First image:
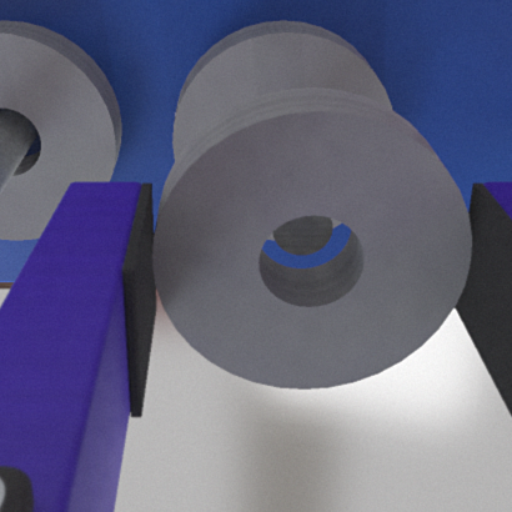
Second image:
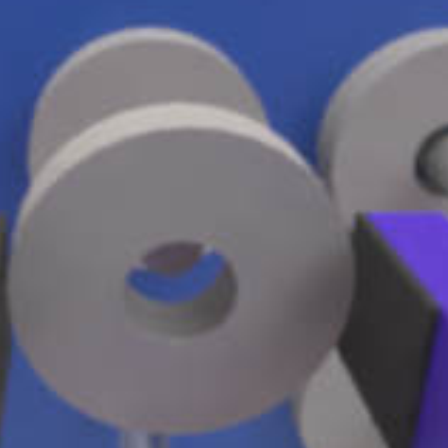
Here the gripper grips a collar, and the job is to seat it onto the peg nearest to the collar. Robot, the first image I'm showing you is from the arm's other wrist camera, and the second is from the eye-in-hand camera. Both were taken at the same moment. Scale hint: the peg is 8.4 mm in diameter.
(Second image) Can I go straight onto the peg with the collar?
Yes. It's lined up and straight, so push it straight on.

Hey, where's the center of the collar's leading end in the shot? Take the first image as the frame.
(303, 226)

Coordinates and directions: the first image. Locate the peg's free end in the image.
(302, 229)

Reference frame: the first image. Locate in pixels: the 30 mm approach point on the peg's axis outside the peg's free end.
(332, 366)

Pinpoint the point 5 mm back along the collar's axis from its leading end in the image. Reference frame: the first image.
(307, 244)

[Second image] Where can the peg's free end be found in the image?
(170, 246)

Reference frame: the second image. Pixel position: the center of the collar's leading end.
(171, 256)

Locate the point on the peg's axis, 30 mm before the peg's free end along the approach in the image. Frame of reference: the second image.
(204, 384)

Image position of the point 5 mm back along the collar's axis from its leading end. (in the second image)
(175, 275)

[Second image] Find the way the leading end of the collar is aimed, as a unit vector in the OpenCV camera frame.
[0.00, -0.38, 0.92]

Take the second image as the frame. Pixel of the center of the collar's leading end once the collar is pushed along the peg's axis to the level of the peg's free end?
(170, 253)

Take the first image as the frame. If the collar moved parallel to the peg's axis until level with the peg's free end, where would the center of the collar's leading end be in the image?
(302, 223)
